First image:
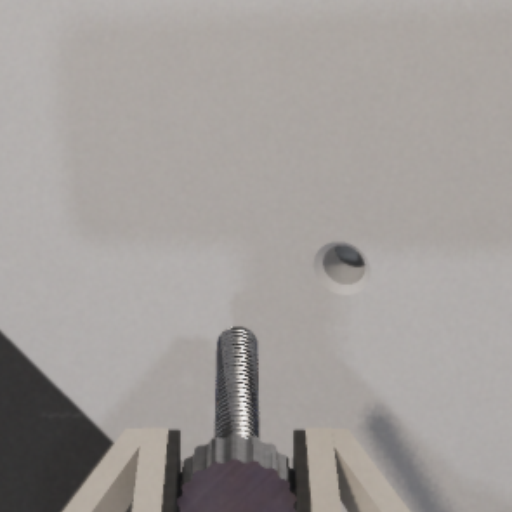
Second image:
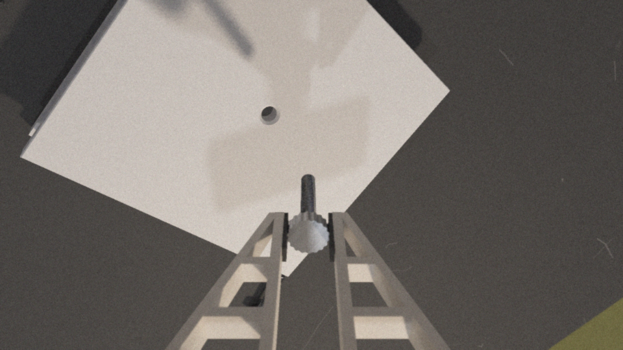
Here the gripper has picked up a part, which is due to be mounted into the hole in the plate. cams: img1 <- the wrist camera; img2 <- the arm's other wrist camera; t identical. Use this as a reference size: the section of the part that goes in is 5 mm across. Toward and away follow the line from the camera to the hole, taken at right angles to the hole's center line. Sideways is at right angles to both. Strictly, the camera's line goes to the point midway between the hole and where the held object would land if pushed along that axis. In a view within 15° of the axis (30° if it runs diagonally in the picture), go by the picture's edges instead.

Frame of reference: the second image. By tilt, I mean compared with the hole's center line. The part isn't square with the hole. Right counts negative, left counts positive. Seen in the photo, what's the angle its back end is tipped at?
20°

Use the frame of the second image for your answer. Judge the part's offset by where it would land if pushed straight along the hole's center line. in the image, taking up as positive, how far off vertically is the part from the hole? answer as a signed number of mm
-9 mm

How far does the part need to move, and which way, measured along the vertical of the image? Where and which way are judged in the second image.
9 mm toward the top

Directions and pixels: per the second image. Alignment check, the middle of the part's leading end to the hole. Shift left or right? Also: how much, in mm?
Left, 2 mm

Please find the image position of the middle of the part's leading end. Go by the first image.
[237, 342]

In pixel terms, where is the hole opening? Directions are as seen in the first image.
[341, 268]

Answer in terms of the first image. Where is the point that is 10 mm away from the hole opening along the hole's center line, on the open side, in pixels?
[322, 300]

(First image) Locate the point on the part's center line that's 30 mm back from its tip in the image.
[236, 499]

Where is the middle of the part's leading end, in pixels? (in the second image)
[308, 179]

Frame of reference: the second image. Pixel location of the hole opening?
[269, 115]

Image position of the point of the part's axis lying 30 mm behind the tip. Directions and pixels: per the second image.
[308, 234]

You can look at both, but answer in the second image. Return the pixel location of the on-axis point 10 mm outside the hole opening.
[277, 124]

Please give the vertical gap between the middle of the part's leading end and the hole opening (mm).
38 mm

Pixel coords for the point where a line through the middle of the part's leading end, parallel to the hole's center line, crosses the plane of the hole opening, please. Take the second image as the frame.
[276, 134]

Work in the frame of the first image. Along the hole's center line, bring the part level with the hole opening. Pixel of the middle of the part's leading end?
[329, 211]
